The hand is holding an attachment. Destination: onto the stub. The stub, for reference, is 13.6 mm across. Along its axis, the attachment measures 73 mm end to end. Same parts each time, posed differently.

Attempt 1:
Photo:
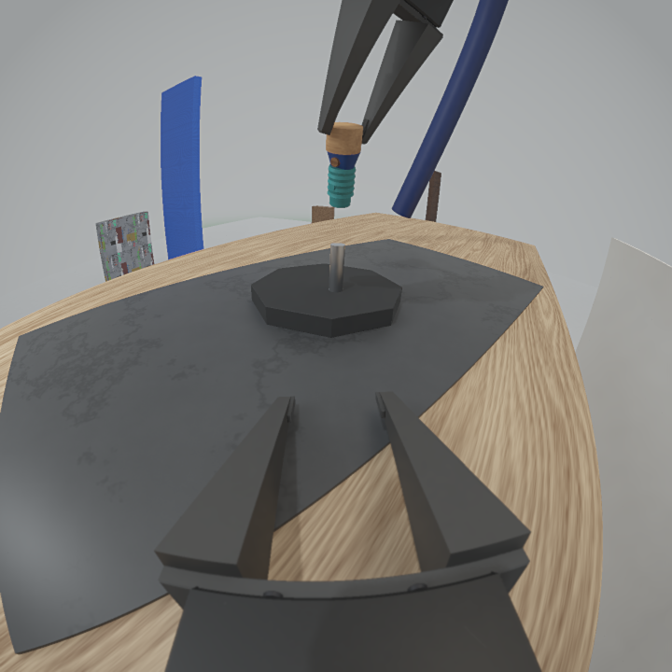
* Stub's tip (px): (337, 244)
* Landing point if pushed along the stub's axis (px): (337, 244)
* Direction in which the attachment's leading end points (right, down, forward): [-0.05, 0.64, 0.76]

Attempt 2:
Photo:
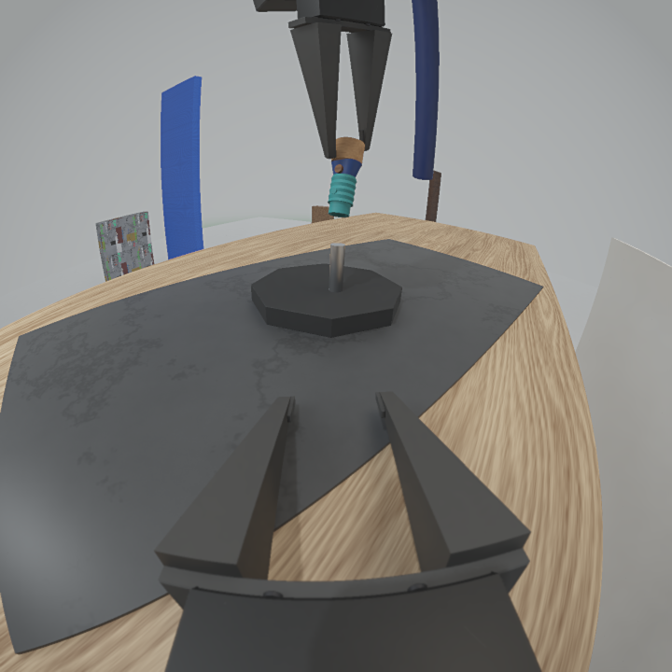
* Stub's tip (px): (337, 244)
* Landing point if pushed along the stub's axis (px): (337, 244)
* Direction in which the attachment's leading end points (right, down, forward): [-0.14, 0.98, 0.16]

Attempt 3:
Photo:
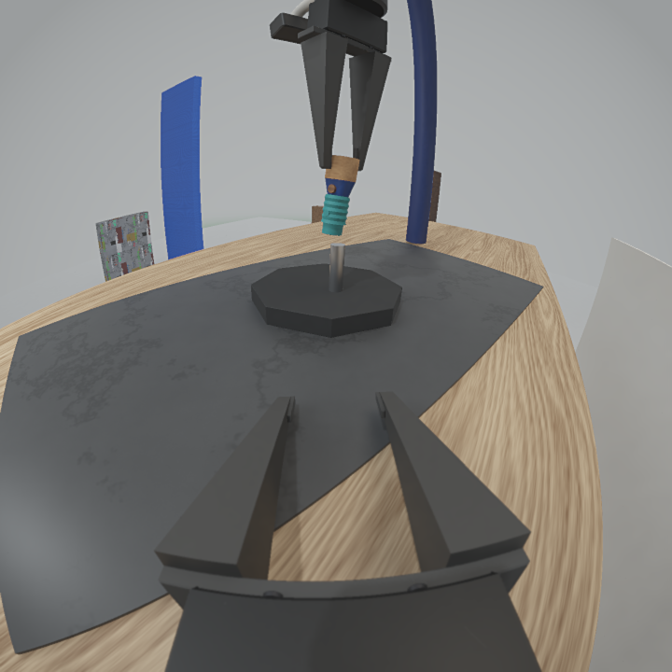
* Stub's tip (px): (337, 244)
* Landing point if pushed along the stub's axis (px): (331, 242)
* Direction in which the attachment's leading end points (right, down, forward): [-0.15, 0.88, 0.44]

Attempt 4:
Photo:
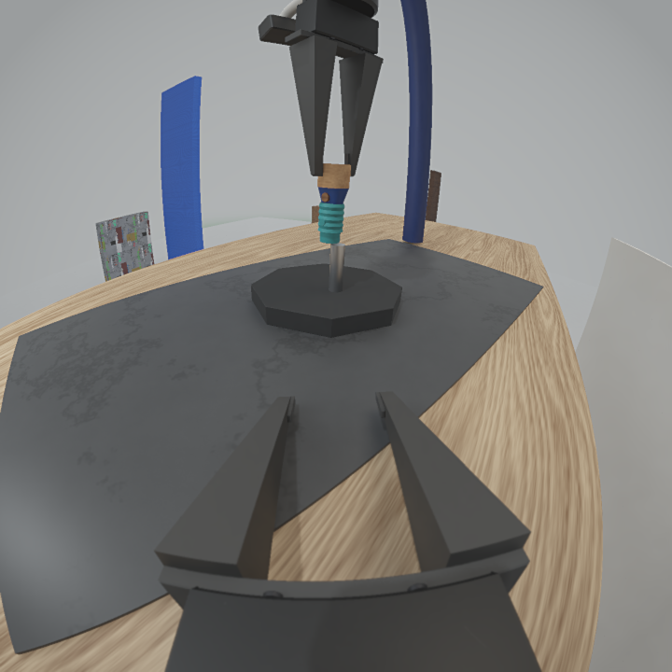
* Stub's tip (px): (337, 244)
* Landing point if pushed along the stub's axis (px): (329, 243)
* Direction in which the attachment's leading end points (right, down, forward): [-0.07, 0.86, 0.51]

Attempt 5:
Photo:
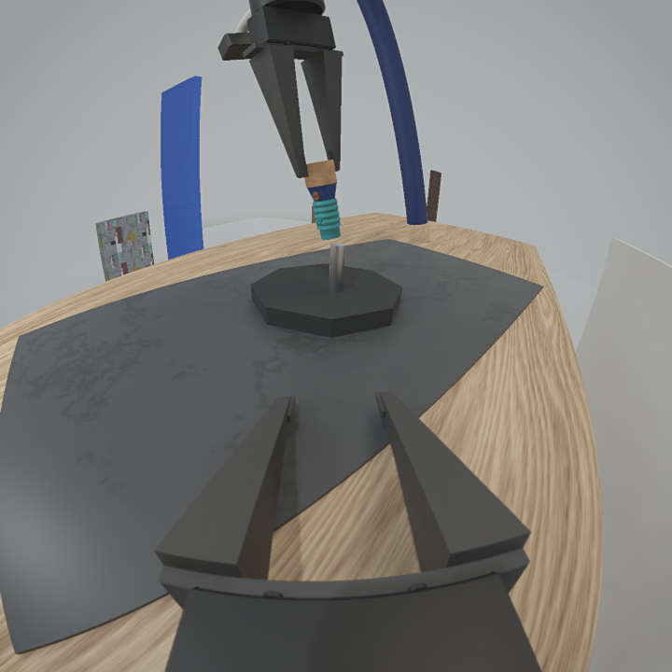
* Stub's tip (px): (337, 244)
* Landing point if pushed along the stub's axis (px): (330, 241)
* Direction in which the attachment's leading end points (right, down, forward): [0.16, 0.85, 0.50]

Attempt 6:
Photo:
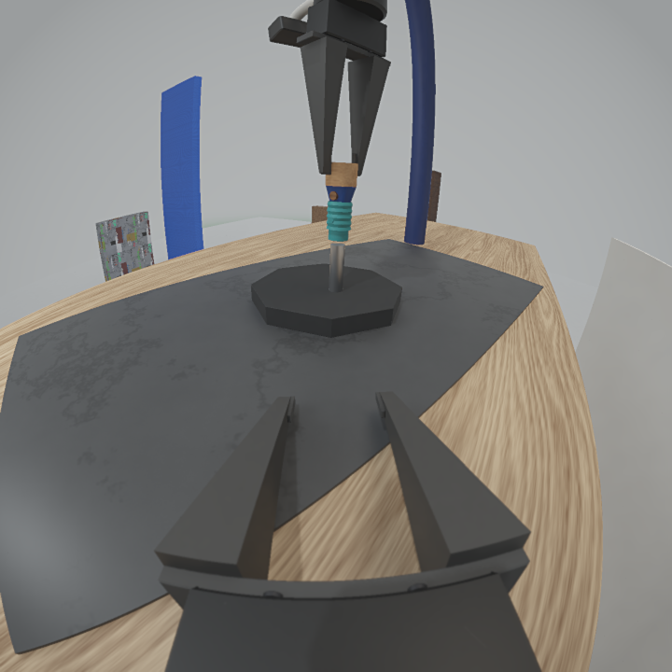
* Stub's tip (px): (337, 244)
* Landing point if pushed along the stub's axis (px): (338, 242)
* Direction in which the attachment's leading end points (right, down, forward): [-0.05, 0.87, 0.49]

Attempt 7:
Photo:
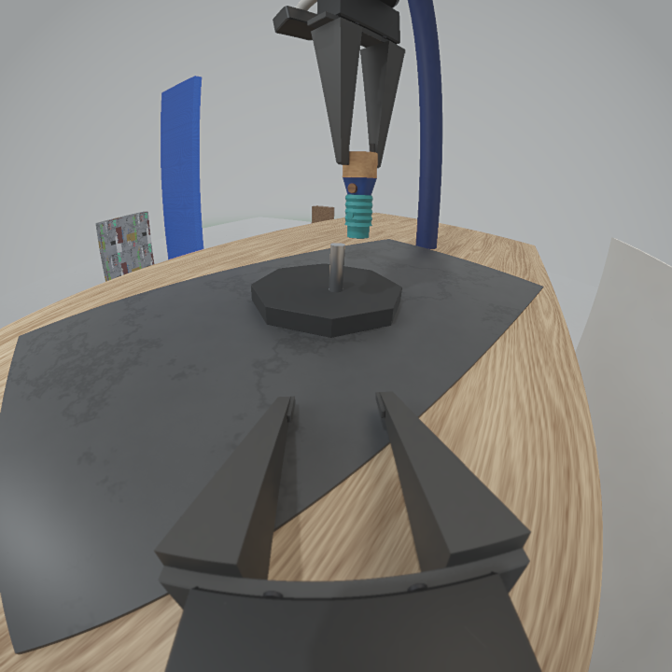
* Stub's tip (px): (337, 244)
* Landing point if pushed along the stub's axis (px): (357, 250)
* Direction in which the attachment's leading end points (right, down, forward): [-0.01, 0.89, 0.45]

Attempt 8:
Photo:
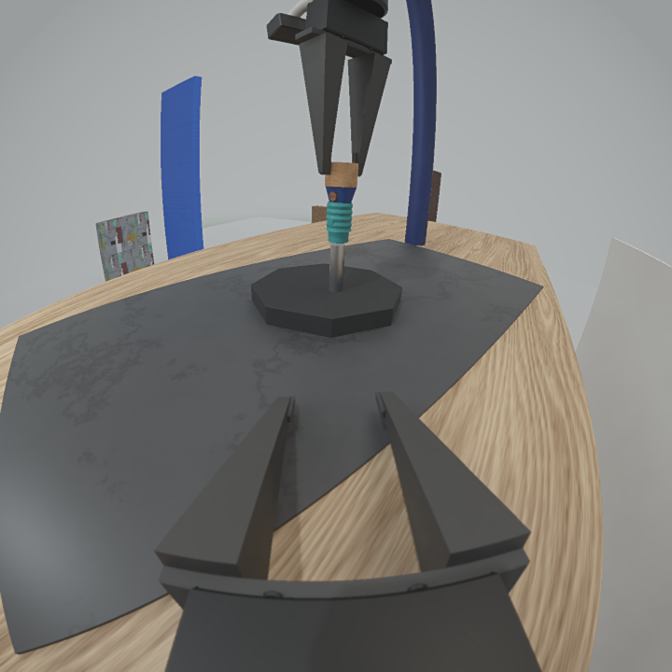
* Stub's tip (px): (337, 244)
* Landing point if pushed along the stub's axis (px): (337, 244)
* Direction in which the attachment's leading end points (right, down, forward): [-0.05, 0.87, 0.49]
